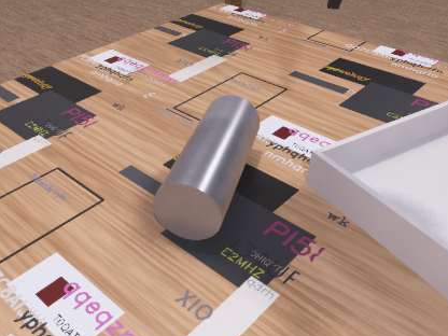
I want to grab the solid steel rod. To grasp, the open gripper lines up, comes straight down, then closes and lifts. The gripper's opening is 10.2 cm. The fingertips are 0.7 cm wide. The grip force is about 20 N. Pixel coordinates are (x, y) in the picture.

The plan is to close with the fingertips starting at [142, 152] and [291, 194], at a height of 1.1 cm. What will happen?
It's held firmly, and lifts cleanly.
